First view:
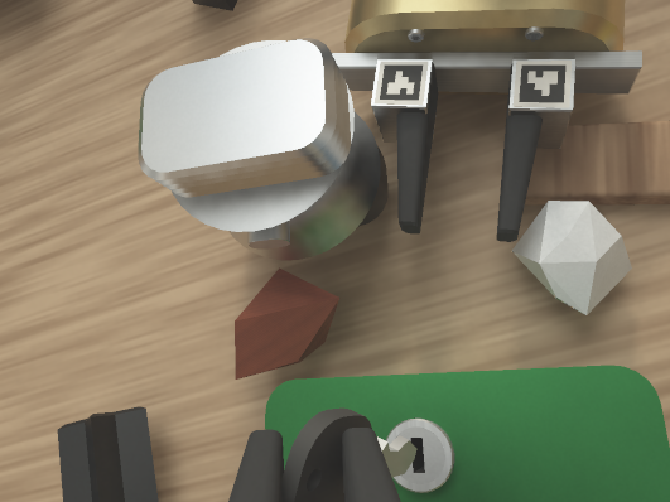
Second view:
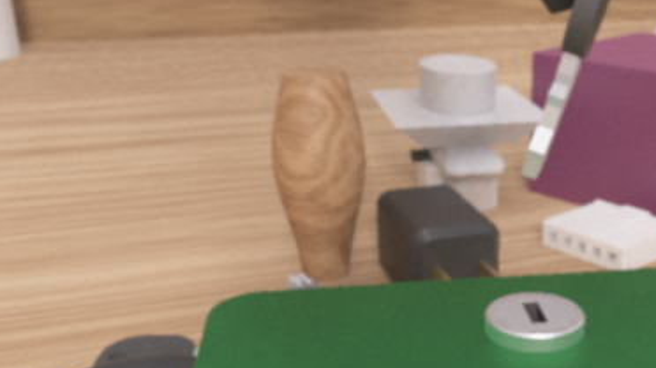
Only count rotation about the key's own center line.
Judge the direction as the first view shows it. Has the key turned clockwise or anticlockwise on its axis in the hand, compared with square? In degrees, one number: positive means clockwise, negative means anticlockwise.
+21
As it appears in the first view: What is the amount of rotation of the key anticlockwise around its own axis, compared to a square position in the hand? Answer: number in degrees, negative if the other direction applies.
-21
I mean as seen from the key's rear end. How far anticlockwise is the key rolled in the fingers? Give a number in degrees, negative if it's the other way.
-21
